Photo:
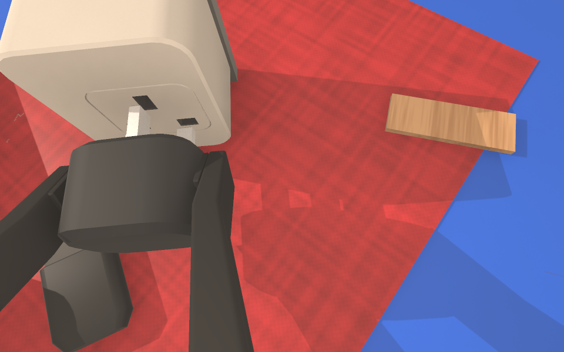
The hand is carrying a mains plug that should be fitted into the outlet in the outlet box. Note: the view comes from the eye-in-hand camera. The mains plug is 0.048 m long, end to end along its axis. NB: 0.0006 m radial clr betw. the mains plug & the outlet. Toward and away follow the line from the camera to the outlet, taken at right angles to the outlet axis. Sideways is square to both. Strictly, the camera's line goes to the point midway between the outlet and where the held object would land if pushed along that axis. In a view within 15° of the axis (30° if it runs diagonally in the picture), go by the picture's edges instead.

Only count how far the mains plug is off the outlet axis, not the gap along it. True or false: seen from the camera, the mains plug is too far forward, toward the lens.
True
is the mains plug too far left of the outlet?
yes
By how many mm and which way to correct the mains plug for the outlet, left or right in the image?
1.2 mm right
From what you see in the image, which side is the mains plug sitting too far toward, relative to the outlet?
The left
